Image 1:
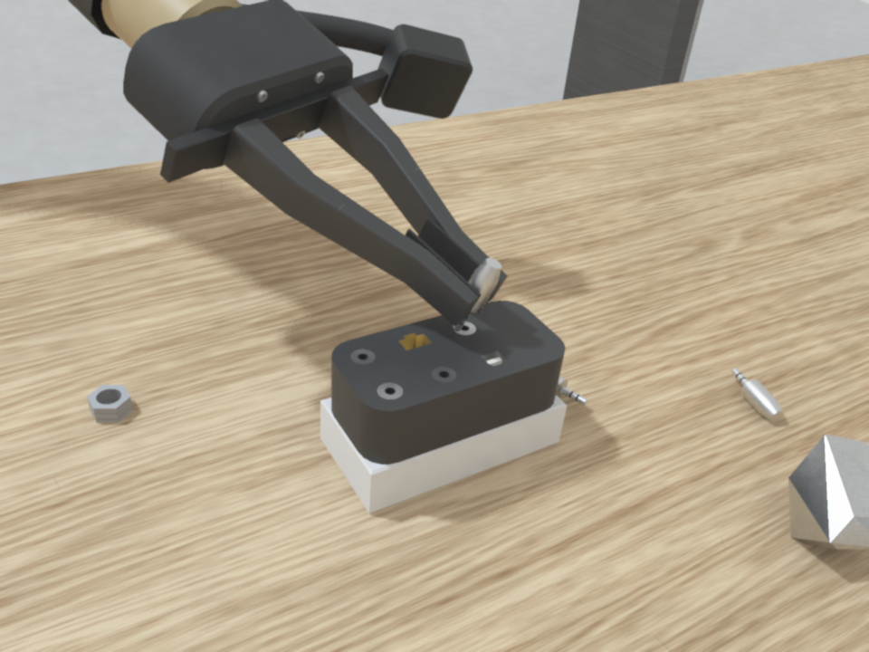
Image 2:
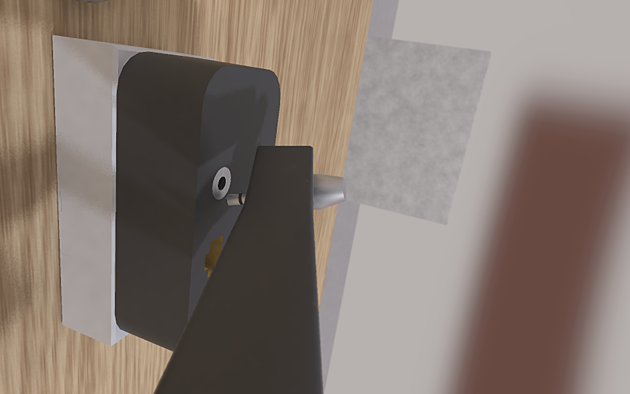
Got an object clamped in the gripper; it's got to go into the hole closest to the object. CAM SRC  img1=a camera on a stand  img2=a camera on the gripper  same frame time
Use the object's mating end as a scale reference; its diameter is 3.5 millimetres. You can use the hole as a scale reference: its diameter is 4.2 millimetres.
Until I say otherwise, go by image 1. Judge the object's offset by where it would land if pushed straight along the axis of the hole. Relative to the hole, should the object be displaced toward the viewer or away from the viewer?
Away from the viewer

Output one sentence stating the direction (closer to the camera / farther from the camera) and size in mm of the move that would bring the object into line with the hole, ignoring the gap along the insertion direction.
Move it 4.2 mm farther from the camera.

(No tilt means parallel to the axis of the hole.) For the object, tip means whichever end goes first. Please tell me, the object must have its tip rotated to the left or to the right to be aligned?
To the right.

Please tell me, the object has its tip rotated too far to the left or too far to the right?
Too far to the left.

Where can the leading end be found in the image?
(456, 329)

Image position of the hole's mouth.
(464, 328)

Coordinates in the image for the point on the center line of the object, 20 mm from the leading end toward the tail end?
(476, 293)

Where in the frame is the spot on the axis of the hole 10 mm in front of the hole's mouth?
(466, 308)

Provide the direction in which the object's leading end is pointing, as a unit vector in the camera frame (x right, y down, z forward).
[-0.41, 0.74, 0.53]

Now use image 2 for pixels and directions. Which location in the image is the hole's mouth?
(221, 183)

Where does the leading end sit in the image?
(227, 200)

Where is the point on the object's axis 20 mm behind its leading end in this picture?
(291, 194)

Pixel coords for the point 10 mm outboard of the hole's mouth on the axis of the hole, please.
(251, 191)

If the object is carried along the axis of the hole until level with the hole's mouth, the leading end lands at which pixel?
(222, 198)

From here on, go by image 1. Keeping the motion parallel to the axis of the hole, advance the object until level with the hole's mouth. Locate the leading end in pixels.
(455, 332)
